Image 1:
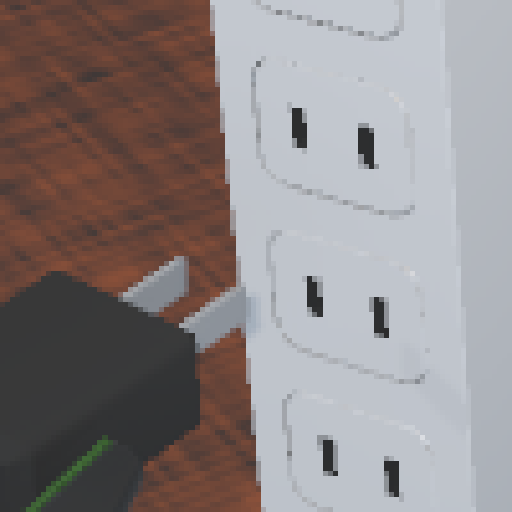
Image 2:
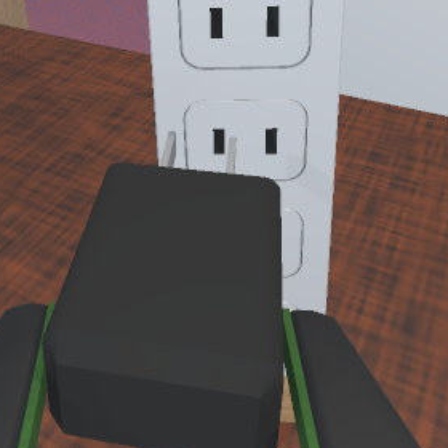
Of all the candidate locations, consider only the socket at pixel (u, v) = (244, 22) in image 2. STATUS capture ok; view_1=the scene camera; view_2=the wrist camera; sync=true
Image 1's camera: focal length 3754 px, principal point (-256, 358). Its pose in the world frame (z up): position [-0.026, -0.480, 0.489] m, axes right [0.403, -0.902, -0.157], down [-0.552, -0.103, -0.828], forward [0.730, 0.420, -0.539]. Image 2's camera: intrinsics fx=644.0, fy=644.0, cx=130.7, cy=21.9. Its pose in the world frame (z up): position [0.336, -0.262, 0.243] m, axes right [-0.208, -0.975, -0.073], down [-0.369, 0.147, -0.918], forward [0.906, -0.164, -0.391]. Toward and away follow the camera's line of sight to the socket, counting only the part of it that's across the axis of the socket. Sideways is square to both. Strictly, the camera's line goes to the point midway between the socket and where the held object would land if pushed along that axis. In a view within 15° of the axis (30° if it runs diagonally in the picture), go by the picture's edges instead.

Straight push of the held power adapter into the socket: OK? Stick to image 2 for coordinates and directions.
Not yet. Tilt the held power adapter's back end 6° to the right, pivoting on its leading end. Roll it 3° anticlockwise, as seen from its back end. Shift the held power adapter 11 mm to the right and 19 mm toward the viewer. Then slide it straight in.
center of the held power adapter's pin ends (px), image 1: (215, 286)
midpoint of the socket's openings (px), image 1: (332, 137)
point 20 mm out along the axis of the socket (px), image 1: (259, 197)
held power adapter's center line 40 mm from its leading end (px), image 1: (42, 404)
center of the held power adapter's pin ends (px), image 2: (202, 145)
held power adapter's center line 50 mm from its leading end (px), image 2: (167, 345)
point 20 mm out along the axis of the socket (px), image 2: (251, 62)
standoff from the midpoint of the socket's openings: 20 mm
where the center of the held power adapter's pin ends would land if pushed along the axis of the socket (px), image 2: (201, 97)
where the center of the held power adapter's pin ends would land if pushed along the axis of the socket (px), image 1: (288, 225)
